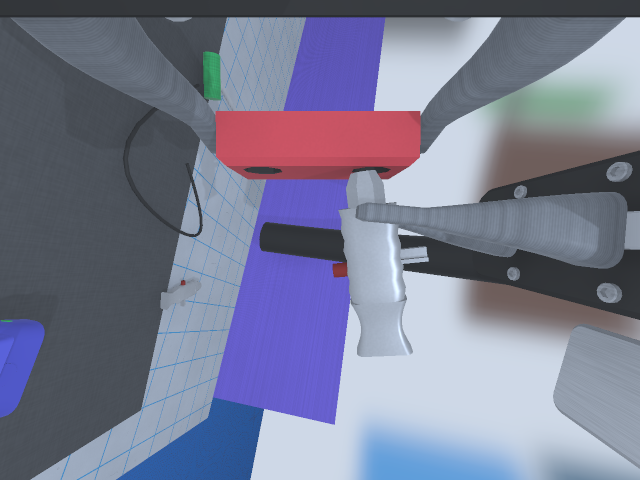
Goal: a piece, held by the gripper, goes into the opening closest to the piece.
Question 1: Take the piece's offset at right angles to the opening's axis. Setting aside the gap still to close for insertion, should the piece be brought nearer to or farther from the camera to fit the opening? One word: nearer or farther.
farther
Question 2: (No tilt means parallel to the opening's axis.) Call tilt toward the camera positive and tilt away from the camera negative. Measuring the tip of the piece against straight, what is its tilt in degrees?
+5°
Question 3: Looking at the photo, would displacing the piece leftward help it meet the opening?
No
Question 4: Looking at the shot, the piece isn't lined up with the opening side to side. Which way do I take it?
Right
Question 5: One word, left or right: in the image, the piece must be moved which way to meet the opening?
right
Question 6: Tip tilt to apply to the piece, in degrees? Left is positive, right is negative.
-7°
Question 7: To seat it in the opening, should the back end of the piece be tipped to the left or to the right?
left
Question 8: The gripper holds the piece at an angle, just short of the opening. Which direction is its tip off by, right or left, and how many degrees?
Left, 7 degrees
